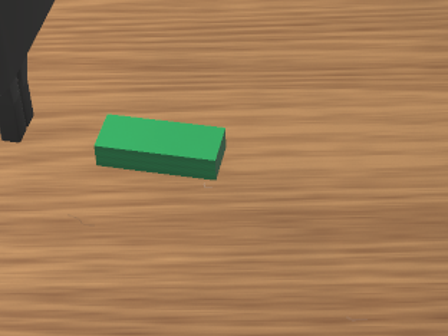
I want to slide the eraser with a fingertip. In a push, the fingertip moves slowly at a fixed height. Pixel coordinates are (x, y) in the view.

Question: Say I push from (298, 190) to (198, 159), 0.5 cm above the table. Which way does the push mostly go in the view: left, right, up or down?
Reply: left

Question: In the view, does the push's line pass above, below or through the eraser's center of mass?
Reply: Through it

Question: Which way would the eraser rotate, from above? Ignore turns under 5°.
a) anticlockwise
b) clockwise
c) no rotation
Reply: c
